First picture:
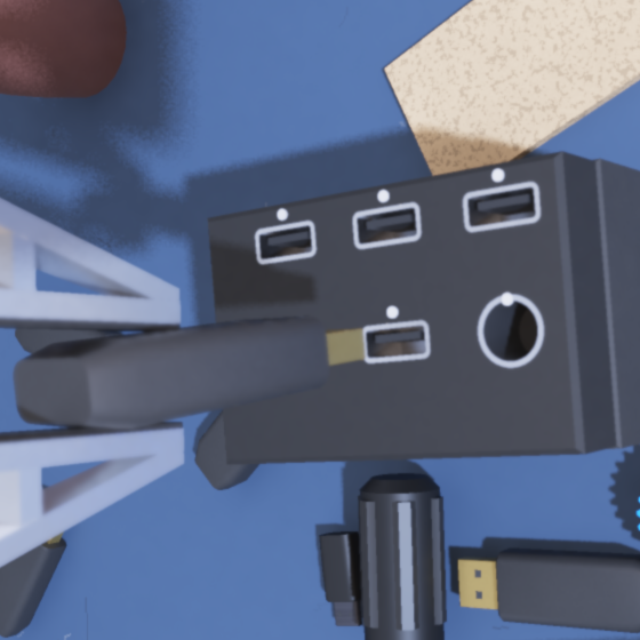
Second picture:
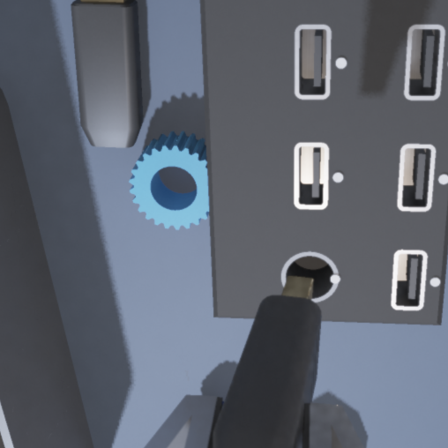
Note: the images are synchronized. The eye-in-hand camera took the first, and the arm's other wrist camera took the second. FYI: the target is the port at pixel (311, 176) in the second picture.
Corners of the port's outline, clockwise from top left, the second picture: [298, 146], [324, 146], [323, 205], [298, 205]
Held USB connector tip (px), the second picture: [298, 307]
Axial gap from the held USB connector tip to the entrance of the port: 34.5 mm
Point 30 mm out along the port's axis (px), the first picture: [293, 345]
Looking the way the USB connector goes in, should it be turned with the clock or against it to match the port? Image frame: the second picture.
Against it
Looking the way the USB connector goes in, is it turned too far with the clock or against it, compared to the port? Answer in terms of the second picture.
With it
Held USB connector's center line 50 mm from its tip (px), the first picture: [68, 388]
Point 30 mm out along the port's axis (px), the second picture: [304, 240]
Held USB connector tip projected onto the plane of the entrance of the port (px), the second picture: [307, 224]
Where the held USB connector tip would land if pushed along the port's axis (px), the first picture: [447, 341]
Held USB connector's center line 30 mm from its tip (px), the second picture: [271, 404]
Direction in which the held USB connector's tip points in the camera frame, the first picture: [0.56, -0.14, 0.82]
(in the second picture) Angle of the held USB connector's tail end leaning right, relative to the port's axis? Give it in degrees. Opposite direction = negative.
-5
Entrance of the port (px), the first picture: [395, 342]
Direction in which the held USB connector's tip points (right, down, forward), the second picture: [0.19, -0.43, 0.88]
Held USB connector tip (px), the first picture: [332, 344]
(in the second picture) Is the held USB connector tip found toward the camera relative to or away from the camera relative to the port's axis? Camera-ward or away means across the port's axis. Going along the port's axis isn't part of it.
Away
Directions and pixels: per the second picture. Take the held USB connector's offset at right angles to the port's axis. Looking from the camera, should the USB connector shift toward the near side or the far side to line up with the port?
Near side
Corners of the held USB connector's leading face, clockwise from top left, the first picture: [299, 331], [364, 328], [366, 358], [302, 360]
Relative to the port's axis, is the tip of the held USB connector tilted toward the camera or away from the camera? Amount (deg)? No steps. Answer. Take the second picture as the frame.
Away, 1°
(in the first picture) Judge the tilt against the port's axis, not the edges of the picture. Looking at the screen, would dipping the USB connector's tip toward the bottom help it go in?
Yes
